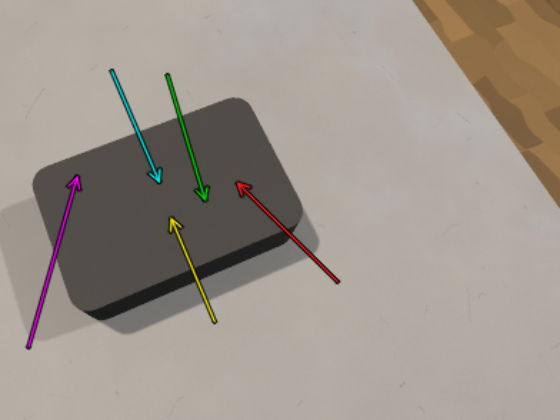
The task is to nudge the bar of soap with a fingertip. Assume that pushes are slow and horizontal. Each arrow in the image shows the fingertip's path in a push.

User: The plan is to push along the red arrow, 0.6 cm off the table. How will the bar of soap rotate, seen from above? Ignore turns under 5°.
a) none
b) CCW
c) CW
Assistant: b
